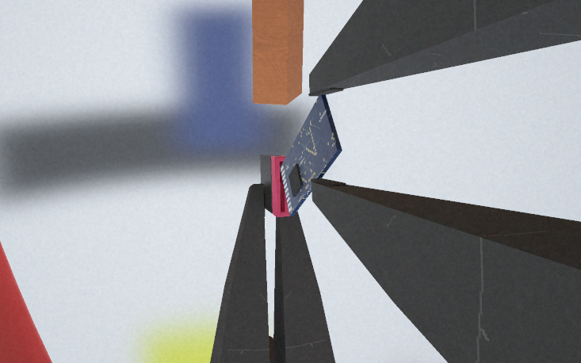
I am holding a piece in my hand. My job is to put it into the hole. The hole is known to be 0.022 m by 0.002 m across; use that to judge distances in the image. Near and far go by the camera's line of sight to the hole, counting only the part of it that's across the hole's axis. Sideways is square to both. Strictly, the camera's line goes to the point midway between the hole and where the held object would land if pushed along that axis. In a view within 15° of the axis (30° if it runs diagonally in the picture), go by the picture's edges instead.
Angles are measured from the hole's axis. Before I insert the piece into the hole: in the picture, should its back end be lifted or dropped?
Dropped
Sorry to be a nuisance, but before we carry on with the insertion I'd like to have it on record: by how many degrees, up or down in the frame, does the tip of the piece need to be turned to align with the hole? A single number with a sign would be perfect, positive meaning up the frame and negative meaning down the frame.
+30.8°
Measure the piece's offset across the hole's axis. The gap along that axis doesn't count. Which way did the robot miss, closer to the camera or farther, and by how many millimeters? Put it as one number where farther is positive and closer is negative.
-1.2 mm
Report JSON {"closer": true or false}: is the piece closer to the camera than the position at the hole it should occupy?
{"closer": true}
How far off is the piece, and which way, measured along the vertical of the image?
1.0 mm toward the bottom
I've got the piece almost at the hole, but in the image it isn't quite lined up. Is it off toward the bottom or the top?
bottom
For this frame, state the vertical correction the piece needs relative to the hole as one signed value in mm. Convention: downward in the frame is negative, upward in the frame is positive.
+1.0 mm
